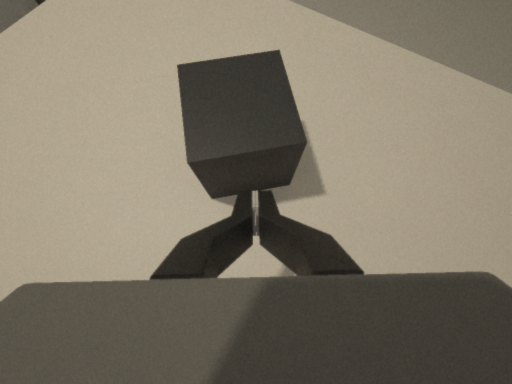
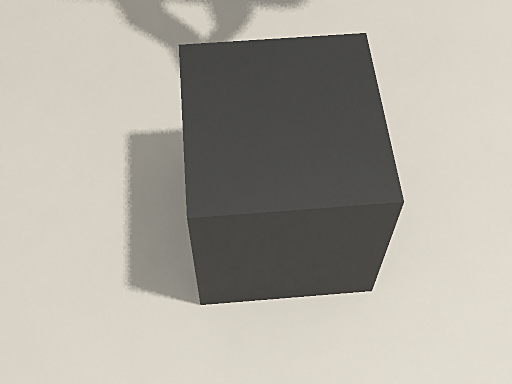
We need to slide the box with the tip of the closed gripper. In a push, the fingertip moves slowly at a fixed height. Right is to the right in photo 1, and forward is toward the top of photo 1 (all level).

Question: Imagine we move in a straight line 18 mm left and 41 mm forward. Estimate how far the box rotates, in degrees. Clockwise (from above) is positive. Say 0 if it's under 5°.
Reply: 11

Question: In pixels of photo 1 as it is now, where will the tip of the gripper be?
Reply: [229, 146]

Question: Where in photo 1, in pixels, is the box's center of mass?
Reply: [241, 133]

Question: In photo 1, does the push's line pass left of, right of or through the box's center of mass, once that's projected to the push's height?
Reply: Left of it
